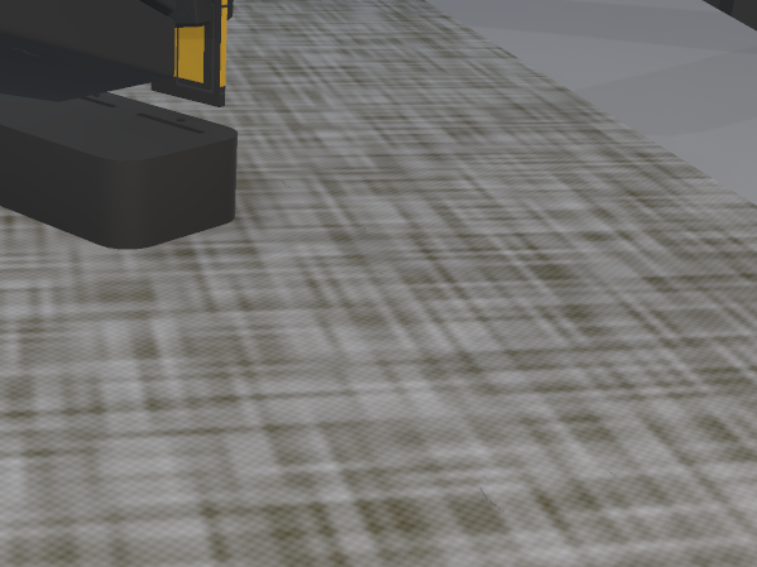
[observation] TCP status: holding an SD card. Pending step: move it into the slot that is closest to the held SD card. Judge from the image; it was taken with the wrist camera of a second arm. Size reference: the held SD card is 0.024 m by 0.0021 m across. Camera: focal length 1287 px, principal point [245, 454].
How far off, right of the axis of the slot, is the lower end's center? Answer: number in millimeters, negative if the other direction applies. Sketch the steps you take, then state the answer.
Lower end at [187, 98], slot at [169, 123]
Gap along the axis ≈ 5.2 mm
Pushed straight in, it lands at [187, 118]
Its miss has a component of 17.5 px right
Scale that way ≈ 3.87 px/mm
Offset = 17.5 / 3.87 = 4.5 mm
Answer: 4.5
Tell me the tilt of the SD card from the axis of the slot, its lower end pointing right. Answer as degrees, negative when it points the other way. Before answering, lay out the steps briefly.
Lower end at [187, 98]
10 mm back along its center line: [187, 58]
If it were straight, that would be at [187, 58]
The difference has a component of 0.0 px left
At about 3.93 px/mm, that's 0.0 / 3.93 = 0.0 mm
Its top leans asin(0.0 / 10) = 0° that way
Answer: 0
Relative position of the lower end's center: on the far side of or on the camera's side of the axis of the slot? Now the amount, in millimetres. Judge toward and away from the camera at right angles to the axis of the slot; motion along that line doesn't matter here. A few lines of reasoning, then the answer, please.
Lower end at [187, 98], slot at [169, 123]
Gap along the axis ≈ 5.2 mm
Pushed straight in, it lands at [187, 118]
Its miss has a component of 5.0 px away from the camera
Scale that way ≈ 0.99 px/mm
Offset = 5.0 / 0.99 = 5.1 mm
Answer: 5.1 mm to the far side
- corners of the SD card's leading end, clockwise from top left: [151, 90], [156, 89], [224, 106], [219, 107]
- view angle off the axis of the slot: 75°
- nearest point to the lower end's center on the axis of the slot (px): [169, 102]
